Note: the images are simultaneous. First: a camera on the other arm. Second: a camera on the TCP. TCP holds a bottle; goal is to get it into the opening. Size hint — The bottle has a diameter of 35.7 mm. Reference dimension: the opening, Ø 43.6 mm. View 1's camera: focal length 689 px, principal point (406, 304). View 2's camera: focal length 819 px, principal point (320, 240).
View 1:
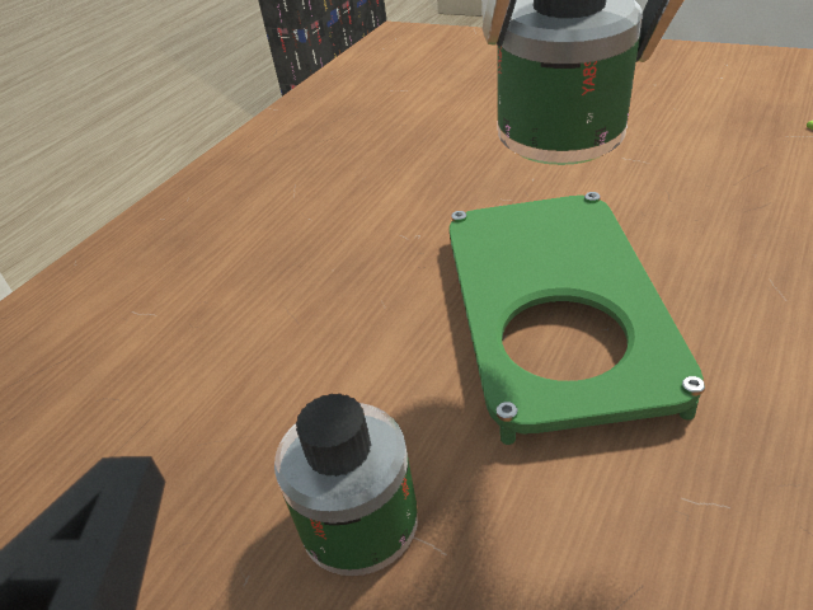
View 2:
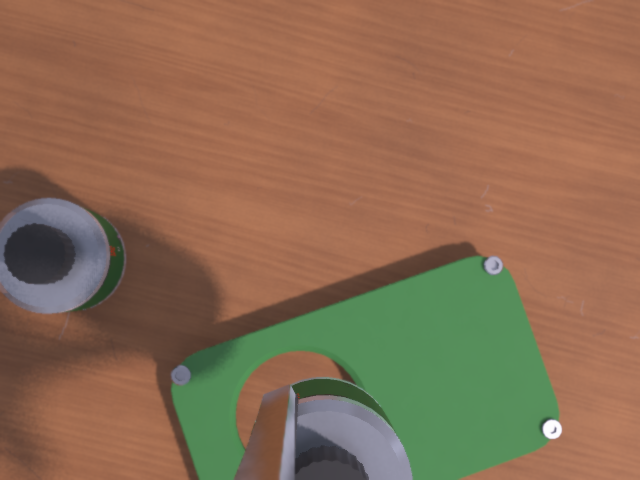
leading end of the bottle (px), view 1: (560, 135)
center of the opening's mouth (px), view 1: (563, 331)
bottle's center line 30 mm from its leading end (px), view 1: (567, 30)
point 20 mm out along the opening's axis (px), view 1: (565, 287)
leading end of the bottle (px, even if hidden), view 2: (322, 448)
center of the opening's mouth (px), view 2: (300, 416)
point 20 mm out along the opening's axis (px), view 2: (301, 426)
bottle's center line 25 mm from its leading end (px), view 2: (324, 474)
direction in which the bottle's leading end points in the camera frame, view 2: [-0.02, 0.02, 1.00]
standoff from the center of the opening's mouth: 73.5 mm
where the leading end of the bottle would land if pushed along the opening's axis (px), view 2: (310, 406)
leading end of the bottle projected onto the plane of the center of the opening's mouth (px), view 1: (554, 323)
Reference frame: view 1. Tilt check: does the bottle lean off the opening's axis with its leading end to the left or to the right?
left
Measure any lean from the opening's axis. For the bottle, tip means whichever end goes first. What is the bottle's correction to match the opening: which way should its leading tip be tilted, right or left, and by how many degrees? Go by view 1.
Right, 2.0 degrees
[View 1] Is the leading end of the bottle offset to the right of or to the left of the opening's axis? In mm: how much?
left, 3.2 mm
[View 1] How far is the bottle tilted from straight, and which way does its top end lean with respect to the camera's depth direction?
1.8 degrees, top end toward the camera
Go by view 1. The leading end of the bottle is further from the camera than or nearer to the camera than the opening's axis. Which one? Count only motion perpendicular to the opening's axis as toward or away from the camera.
further
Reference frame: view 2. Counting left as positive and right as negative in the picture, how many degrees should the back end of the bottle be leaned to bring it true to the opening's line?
-1.6°
